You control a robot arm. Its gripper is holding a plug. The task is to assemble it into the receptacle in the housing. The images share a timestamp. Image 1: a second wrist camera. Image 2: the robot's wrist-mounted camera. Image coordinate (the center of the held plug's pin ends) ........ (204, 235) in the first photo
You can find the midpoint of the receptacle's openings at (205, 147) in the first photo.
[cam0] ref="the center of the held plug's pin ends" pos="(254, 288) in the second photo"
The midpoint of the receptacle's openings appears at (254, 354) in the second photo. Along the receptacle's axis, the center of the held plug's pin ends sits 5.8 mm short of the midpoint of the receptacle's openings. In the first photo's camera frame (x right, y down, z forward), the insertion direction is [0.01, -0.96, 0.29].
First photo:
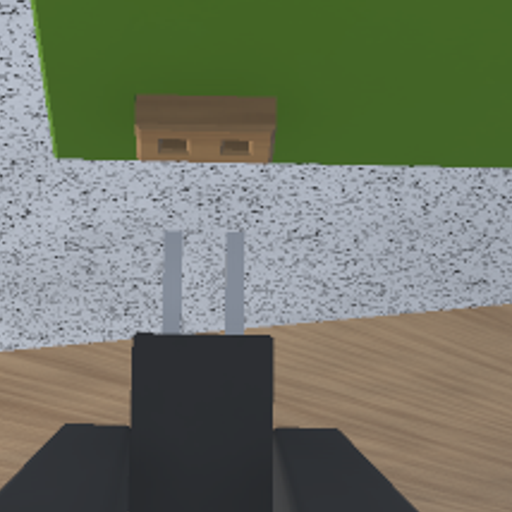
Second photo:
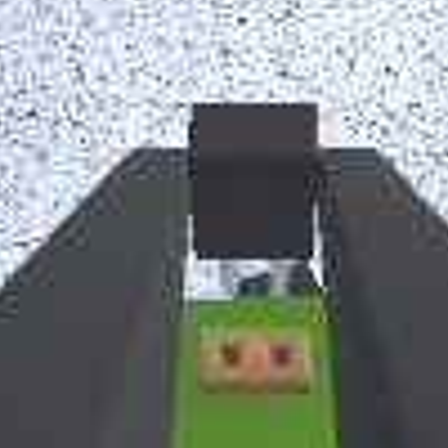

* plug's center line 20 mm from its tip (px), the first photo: (200, 467)
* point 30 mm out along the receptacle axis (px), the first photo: (199, 503)
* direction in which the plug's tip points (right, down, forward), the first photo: [0.01, -0.96, 0.29]
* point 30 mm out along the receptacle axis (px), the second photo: (254, 182)
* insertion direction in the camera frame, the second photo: [-0.01, 0.58, 0.81]
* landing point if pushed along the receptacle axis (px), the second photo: (254, 317)
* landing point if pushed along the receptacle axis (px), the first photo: (205, 171)
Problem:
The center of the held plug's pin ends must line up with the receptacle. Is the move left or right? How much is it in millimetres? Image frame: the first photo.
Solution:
0.0 mm
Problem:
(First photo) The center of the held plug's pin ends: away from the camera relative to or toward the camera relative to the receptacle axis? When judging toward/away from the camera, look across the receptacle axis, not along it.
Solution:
away
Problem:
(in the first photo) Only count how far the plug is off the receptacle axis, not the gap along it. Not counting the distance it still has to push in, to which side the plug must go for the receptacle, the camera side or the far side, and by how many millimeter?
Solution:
To the camera side, 4.3 mm.
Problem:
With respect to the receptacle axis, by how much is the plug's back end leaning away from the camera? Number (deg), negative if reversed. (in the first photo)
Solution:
0
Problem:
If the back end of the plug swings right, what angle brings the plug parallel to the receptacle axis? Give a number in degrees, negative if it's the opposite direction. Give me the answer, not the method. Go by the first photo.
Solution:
0
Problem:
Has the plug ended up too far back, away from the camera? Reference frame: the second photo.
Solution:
Yes
